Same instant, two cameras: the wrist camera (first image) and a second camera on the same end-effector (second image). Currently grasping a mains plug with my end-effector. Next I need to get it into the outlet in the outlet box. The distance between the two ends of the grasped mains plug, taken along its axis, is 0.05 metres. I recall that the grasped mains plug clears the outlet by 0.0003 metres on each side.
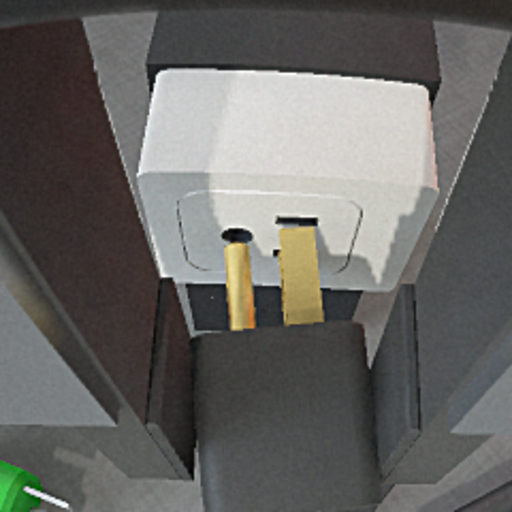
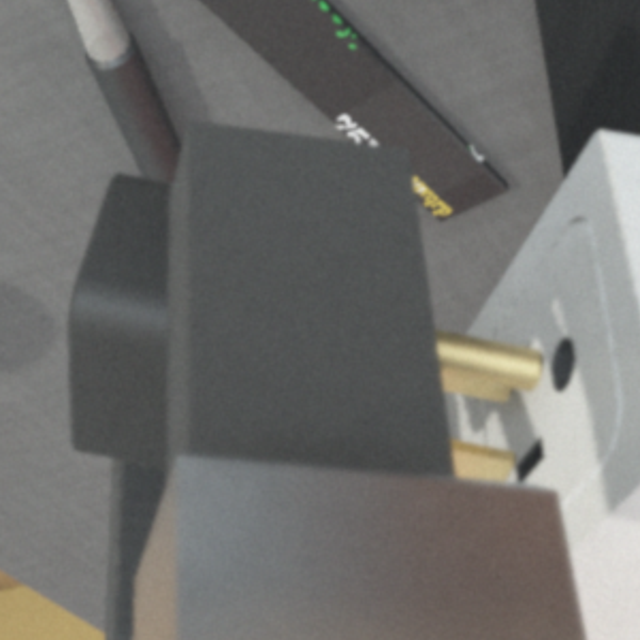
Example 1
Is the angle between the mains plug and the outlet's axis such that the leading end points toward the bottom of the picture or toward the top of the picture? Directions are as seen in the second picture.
down
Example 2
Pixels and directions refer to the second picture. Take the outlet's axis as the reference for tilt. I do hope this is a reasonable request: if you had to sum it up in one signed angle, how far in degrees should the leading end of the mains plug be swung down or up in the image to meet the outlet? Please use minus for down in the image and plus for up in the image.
+4°
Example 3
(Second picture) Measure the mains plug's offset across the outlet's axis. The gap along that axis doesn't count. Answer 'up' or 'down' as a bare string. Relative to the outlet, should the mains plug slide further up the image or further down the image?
up
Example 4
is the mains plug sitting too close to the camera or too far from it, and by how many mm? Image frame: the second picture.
too close to the camera, 0.9 mm
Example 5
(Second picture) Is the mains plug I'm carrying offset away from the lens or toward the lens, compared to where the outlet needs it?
It's offset toward the lens.
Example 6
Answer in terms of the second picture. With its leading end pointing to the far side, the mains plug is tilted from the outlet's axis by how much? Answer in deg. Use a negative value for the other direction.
-11
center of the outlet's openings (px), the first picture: [268, 237]
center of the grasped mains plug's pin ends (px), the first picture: [267, 242]
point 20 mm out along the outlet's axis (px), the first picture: [263, 332]
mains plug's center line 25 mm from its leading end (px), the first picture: [279, 372]
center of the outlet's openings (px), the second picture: [541, 392]
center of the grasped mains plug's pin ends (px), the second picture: [524, 401]
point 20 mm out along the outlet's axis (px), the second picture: [372, 369]
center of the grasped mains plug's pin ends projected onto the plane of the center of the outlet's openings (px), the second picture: [543, 404]
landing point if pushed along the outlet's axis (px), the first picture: [268, 232]
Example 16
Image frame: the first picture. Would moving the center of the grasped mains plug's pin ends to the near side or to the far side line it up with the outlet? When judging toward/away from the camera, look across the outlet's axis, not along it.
far side
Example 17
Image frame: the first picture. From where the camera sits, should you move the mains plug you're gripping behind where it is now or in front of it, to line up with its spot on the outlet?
Behind
